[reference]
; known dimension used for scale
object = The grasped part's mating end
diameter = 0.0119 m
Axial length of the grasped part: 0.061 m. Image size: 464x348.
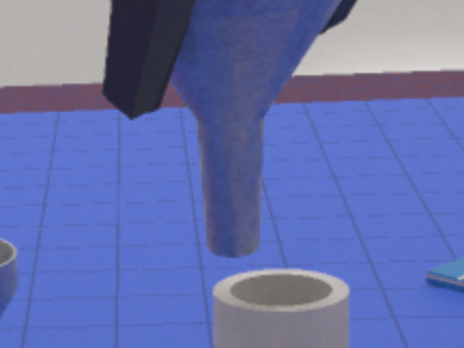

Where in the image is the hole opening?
(280, 289)

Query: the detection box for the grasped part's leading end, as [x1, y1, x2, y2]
[206, 233, 259, 257]

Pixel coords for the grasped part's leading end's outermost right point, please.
(259, 245)

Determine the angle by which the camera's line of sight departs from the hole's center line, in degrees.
72

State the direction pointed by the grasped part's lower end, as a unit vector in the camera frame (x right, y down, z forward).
[0.07, 0.90, 0.44]

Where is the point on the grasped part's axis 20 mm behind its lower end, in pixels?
(230, 144)

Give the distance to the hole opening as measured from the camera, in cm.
34.2 cm

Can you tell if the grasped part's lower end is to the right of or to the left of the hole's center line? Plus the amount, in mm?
8.5 mm left

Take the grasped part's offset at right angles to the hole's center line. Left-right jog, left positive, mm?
-8.5 mm

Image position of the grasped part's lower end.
(233, 245)

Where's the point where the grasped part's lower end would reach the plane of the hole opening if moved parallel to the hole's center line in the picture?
(234, 293)

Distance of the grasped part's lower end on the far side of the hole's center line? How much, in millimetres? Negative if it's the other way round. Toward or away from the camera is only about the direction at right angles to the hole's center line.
-1.8

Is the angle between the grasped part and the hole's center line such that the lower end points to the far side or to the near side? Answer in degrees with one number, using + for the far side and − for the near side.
10

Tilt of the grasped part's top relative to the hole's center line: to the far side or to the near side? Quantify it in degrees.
10° to the near side
